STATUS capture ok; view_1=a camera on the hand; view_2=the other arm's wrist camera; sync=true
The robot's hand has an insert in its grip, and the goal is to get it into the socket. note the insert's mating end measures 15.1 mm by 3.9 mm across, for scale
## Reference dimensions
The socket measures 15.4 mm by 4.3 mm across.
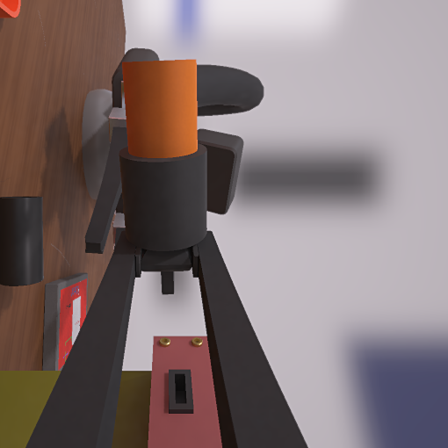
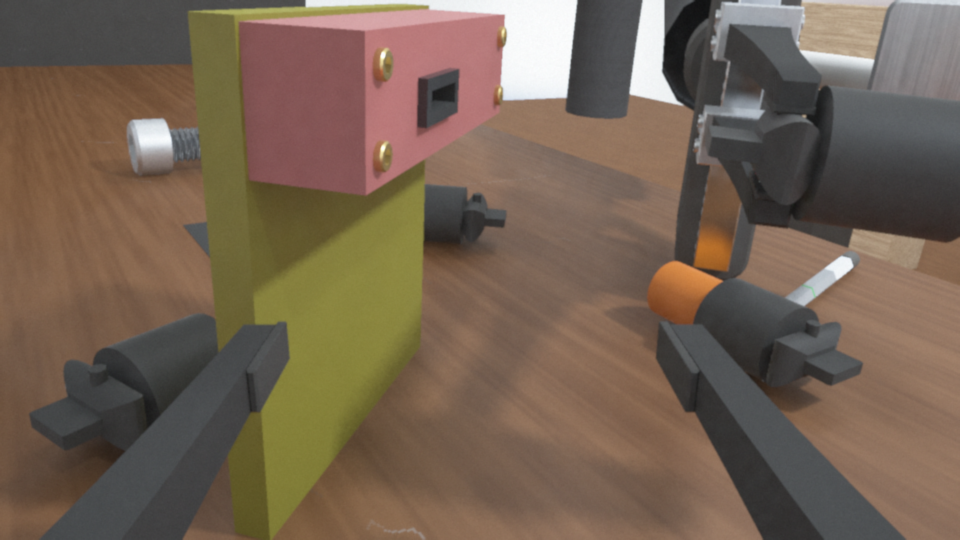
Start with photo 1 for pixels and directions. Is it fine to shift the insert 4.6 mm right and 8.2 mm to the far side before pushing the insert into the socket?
No. Tilt the insert's rear end 2° right, pivoting on its tip. Then make that move, and guide it straight in.
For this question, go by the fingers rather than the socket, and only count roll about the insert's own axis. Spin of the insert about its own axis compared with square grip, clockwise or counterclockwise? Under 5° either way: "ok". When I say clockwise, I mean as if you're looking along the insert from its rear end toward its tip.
ok
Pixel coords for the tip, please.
x=168, y=282
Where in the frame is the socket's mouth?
x=180, y=388
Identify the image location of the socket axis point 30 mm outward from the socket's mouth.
x=181, y=324
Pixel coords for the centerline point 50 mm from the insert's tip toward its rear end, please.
x=162, y=132
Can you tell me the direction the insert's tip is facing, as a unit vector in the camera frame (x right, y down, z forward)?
[0.04, 0.94, 0.34]
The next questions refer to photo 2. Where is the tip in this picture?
x=708, y=140
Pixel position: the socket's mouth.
x=444, y=96
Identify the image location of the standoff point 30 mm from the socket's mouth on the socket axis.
x=592, y=110
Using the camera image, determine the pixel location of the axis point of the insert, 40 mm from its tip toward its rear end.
x=928, y=169
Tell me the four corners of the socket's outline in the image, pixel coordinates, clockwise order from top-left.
x=432, y=90, x=455, y=81, x=454, y=102, x=431, y=113
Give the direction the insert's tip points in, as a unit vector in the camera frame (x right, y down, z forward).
[-0.96, -0.17, 0.20]
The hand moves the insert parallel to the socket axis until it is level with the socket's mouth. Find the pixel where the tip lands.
x=454, y=114
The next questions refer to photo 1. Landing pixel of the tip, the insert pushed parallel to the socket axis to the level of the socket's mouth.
x=168, y=404
